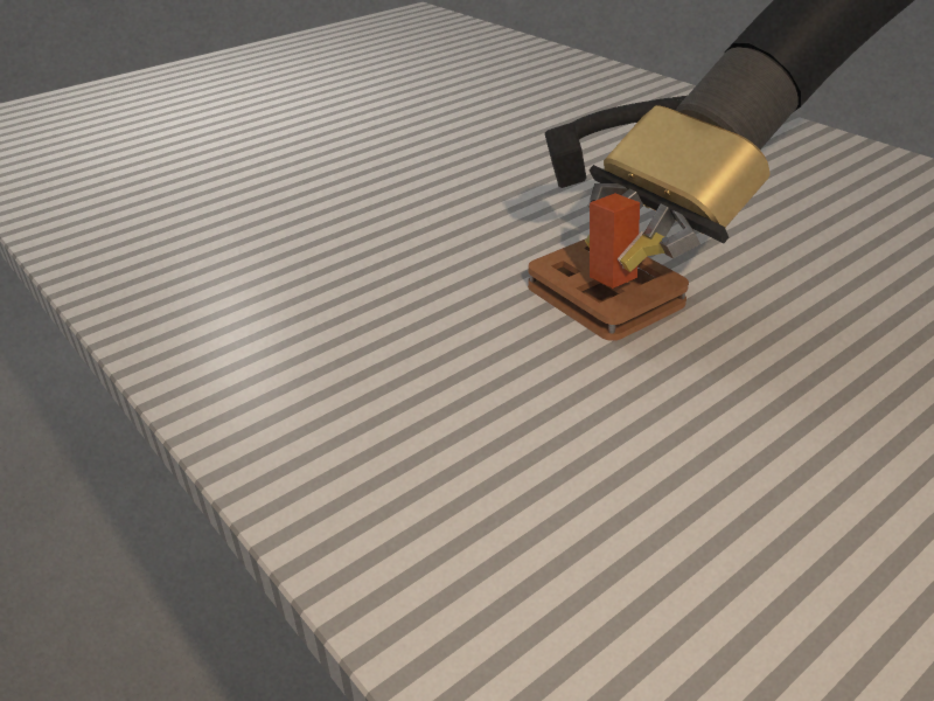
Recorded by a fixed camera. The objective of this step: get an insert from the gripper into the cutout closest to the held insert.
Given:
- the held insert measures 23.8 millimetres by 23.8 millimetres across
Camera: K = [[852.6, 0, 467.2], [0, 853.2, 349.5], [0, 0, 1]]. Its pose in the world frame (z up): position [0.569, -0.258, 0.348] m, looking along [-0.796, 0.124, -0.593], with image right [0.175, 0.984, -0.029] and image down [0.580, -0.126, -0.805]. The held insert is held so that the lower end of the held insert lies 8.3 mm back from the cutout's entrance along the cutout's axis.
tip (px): (613, 278)
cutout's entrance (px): (600, 289)
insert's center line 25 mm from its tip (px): (613, 246)
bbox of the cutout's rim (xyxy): [575, 276, 625, 303]
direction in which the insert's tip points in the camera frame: [0.07, 0.85, 0.52]
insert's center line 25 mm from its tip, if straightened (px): (615, 247)
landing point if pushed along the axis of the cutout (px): (612, 288)

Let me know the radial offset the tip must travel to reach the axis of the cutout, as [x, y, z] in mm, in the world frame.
[0.1, -9.0, 0.0]

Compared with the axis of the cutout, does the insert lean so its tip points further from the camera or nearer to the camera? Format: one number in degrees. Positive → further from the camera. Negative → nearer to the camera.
-4

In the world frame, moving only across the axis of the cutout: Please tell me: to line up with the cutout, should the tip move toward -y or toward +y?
-y

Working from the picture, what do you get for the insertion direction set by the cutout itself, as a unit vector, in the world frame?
[0.00, 0.00, -1.00]

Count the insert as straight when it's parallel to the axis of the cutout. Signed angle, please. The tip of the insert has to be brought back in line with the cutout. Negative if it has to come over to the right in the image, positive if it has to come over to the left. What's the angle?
3°

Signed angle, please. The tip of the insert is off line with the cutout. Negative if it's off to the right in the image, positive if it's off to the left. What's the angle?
-3°

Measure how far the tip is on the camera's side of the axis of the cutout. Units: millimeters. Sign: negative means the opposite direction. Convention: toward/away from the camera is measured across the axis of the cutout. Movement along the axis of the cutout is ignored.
-3.2

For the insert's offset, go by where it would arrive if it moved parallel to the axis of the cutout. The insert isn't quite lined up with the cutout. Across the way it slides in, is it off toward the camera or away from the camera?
away
